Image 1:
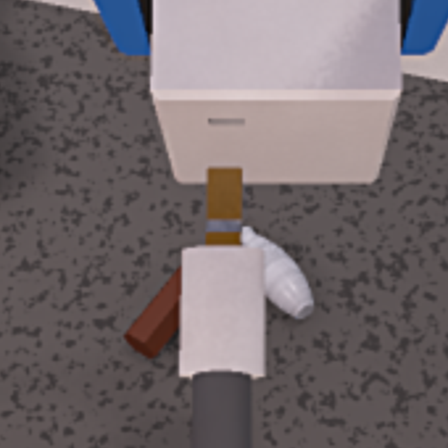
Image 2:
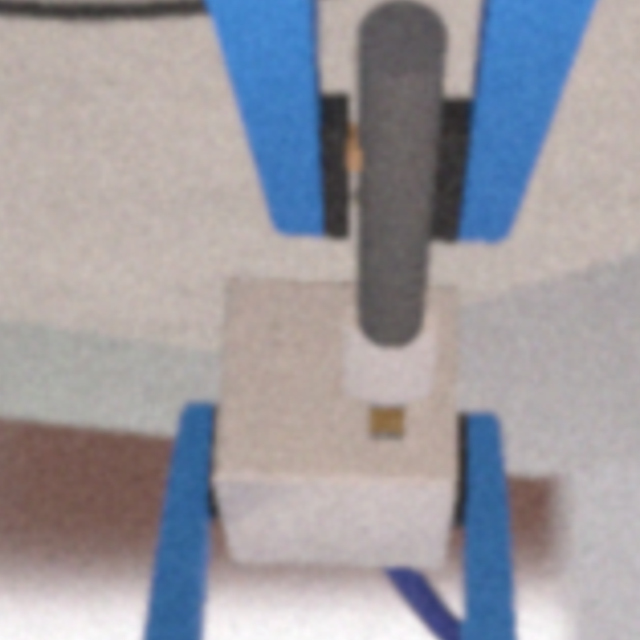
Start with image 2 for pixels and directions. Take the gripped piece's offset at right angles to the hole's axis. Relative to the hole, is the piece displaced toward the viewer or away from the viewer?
Toward the viewer
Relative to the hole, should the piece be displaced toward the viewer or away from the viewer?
Away from the viewer
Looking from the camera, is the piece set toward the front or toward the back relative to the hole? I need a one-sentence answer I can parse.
It is set toward the front.
